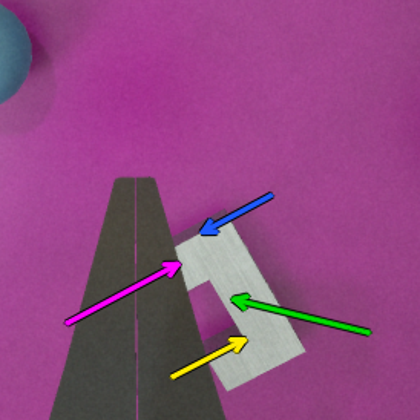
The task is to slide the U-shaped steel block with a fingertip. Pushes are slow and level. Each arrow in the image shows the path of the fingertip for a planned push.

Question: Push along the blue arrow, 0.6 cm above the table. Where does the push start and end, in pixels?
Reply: From [271, 195] to [202, 232]

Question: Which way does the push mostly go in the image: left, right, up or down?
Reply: left

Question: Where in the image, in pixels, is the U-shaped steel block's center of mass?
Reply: [231, 297]

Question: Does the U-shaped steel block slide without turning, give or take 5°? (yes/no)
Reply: no
